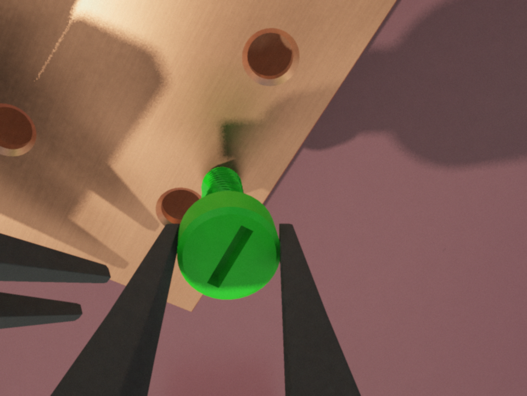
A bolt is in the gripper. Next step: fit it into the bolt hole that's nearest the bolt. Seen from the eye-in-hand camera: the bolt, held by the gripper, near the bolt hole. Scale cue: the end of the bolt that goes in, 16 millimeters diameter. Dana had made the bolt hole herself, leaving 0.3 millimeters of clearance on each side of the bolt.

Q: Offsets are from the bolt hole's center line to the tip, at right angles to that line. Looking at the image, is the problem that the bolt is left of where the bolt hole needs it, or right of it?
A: It's right of it.

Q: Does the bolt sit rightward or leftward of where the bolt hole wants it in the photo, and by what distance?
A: Rightward, 15 mm

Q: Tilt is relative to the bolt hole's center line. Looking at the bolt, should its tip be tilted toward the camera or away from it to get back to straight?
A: toward

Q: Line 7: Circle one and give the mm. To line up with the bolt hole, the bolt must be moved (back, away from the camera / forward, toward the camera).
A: Back, away from the camera, 14 mm

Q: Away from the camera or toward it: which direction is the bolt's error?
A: Toward the camera.

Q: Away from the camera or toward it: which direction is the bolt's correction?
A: Away from the camera.
